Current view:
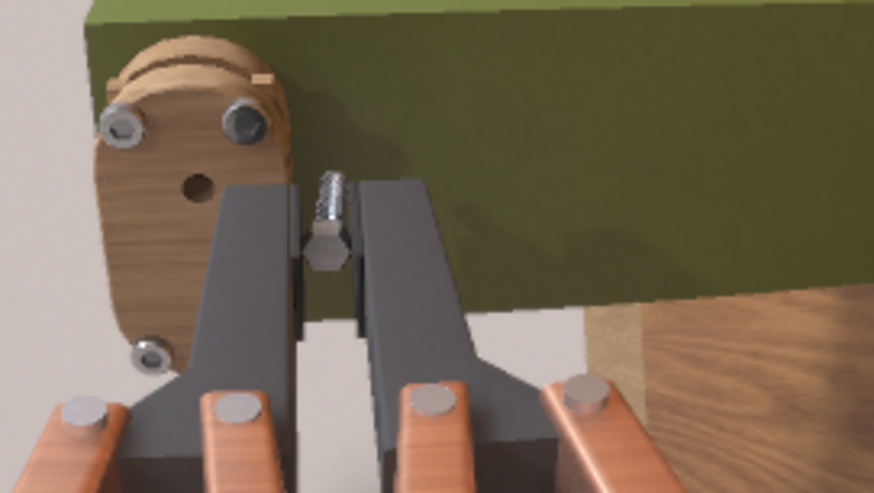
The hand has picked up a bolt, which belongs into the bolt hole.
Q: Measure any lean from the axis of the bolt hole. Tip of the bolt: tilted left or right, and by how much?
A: Right by 5°

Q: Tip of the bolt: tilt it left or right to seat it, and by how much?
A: Left by 5°

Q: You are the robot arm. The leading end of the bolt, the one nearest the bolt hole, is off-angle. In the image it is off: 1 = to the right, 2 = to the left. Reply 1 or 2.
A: 1

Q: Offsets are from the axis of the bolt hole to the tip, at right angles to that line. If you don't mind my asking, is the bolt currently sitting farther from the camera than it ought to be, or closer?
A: closer

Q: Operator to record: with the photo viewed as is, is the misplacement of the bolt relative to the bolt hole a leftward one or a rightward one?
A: Rightward
